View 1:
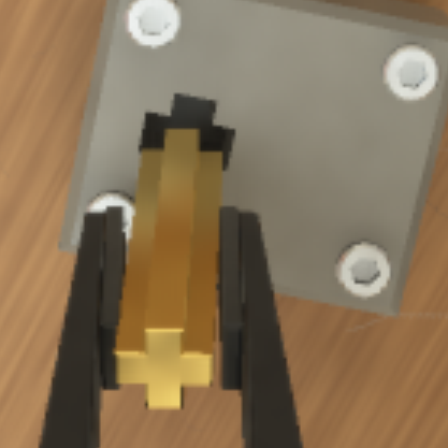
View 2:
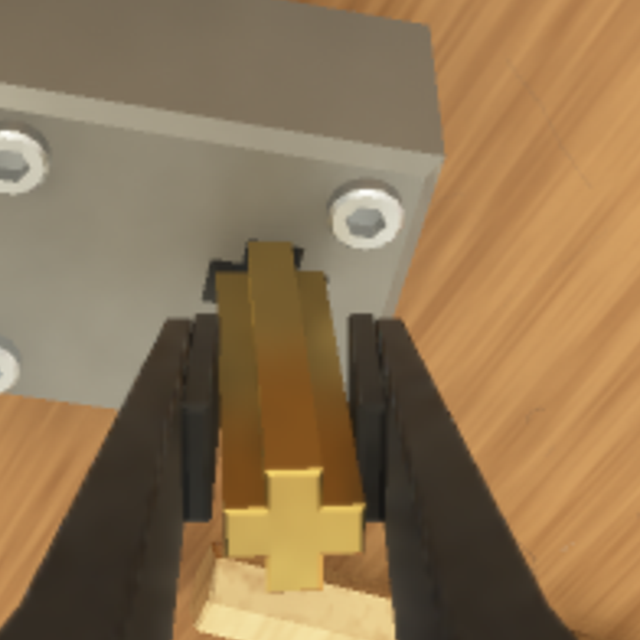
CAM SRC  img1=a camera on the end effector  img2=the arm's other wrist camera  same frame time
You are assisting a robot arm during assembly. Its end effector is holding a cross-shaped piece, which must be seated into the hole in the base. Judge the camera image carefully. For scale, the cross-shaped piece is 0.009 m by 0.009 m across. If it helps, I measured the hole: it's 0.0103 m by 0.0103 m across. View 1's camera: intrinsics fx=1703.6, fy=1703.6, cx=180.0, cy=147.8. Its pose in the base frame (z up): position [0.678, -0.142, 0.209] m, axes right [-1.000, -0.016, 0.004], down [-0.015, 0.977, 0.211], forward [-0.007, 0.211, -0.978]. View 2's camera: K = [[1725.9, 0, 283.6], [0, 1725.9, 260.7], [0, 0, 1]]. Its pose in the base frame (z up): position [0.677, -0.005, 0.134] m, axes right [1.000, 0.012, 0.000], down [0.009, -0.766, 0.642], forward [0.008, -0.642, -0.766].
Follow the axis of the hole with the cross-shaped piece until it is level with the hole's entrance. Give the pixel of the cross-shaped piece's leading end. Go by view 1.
[182, 158]
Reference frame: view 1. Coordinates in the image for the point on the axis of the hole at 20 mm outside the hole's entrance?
[188, 182]
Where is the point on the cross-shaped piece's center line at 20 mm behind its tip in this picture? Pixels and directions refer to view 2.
[281, 400]
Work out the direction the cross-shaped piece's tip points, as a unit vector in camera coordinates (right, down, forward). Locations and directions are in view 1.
[0.05, -0.49, 0.87]
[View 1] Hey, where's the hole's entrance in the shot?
[186, 141]
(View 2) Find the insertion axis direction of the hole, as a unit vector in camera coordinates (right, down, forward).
[0.00, -0.64, 0.77]
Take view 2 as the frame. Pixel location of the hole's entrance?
[264, 289]
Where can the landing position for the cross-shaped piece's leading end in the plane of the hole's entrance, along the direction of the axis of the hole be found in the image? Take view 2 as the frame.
[270, 271]
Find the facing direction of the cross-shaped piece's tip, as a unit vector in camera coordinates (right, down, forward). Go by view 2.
[-0.05, -0.39, 0.92]
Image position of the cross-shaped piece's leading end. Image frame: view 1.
[182, 163]
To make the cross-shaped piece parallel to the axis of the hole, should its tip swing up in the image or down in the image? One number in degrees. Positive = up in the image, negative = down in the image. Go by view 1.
-17.0
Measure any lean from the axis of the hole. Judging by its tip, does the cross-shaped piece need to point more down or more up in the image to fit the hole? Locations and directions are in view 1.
down
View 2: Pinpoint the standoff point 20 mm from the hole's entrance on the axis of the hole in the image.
[262, 458]
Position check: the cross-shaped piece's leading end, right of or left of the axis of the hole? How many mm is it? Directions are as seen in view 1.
0.5 mm left
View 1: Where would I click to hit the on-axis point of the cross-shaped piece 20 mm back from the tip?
[173, 261]
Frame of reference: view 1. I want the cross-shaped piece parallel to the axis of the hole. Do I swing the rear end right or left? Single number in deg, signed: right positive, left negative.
2.8
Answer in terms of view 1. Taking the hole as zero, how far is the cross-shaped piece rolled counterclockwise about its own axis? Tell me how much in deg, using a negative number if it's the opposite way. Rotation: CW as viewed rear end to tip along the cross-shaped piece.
11.4
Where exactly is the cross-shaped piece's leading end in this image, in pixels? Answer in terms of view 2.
[270, 290]
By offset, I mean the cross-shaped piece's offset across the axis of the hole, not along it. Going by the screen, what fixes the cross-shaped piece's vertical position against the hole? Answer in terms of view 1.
Bring it higher
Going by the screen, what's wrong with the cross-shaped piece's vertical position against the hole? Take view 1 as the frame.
It's low
